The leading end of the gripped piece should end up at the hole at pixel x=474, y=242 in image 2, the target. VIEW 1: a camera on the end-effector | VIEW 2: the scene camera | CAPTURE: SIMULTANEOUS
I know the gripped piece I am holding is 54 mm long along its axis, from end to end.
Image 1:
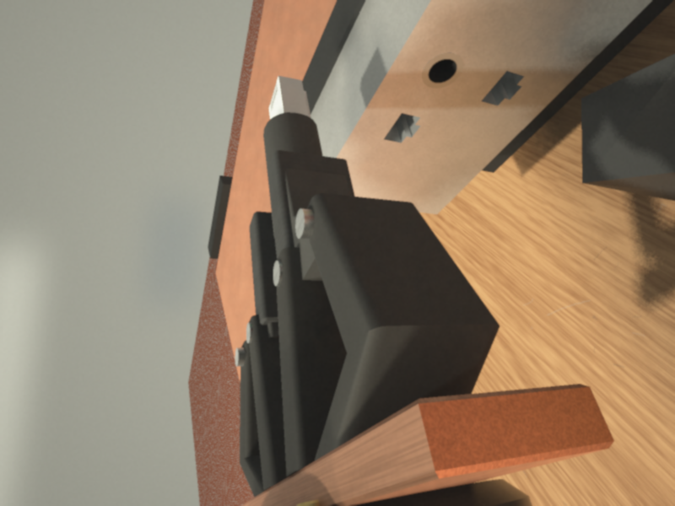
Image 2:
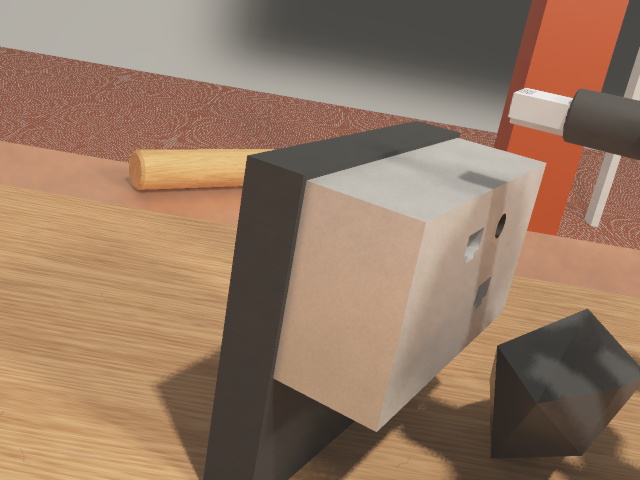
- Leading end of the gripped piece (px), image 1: [284, 94]
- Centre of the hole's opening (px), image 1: [401, 128]
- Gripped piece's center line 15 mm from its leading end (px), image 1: [290, 131]
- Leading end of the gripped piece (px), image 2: [516, 101]
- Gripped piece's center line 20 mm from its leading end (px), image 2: [590, 119]
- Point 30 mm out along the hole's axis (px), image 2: [577, 279]
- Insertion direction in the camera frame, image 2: [-0.83, -0.32, 0.46]
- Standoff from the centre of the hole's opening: 0.4 mm
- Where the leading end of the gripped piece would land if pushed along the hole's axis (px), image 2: [515, 101]
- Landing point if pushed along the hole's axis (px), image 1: [284, 93]
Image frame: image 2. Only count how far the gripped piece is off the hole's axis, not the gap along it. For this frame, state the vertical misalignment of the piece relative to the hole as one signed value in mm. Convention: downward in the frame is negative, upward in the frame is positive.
+41.0 mm
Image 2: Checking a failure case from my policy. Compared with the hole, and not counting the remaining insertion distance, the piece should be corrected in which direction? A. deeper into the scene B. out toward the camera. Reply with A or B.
A
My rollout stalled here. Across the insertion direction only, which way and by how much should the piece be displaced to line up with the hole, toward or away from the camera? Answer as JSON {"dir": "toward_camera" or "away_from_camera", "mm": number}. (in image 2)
{"dir": "away_from_camera", "mm": 6.4}
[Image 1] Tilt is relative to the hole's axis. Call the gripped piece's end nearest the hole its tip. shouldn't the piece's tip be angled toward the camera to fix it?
yes
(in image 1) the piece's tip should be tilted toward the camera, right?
yes
